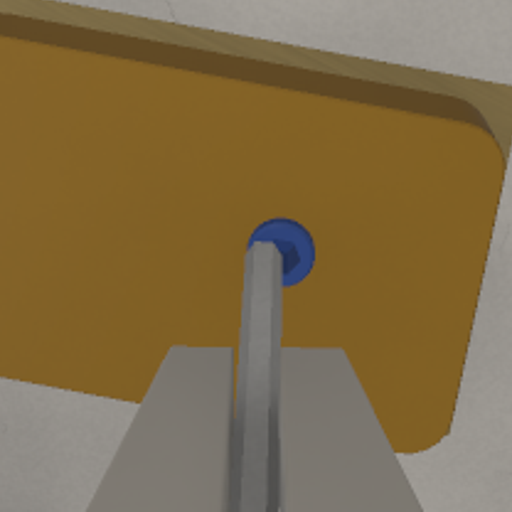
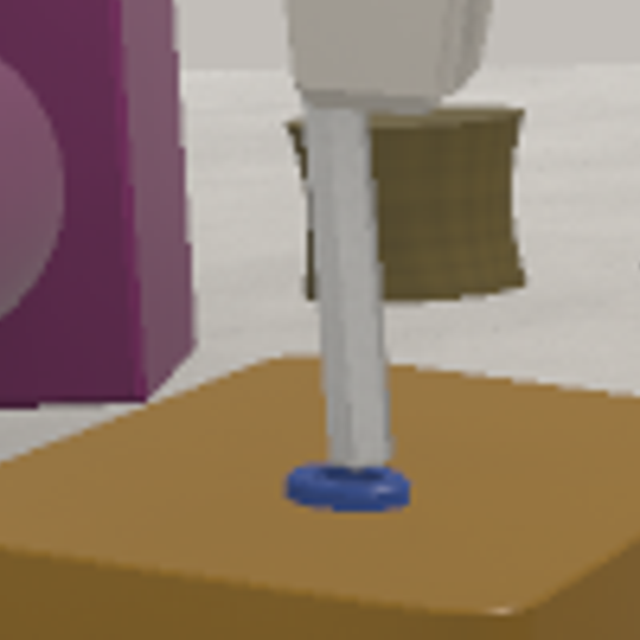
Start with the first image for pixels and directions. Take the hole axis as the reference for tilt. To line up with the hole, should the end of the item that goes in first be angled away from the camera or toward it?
away
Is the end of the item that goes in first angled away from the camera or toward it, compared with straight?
toward
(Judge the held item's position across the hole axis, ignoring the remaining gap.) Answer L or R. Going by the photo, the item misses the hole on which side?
L
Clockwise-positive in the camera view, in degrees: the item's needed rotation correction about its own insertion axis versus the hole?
10°
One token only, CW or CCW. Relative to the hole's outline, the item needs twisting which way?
CW
